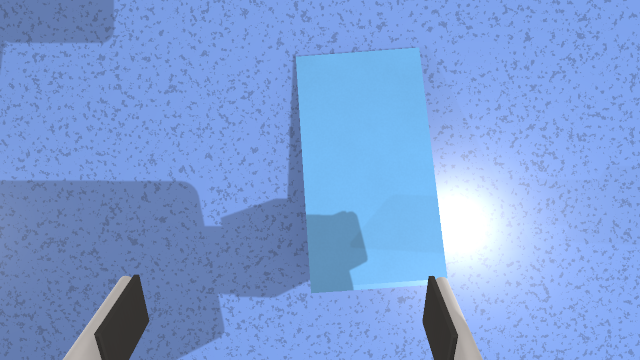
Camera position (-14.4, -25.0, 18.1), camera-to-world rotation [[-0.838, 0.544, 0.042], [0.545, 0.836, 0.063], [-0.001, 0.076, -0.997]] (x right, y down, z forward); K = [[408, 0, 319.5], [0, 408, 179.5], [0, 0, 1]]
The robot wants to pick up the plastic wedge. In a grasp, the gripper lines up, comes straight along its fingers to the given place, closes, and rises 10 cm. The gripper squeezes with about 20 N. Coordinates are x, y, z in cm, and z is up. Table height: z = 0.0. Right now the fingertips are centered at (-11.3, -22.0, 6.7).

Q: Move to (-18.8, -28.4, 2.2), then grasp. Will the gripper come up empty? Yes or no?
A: Yes
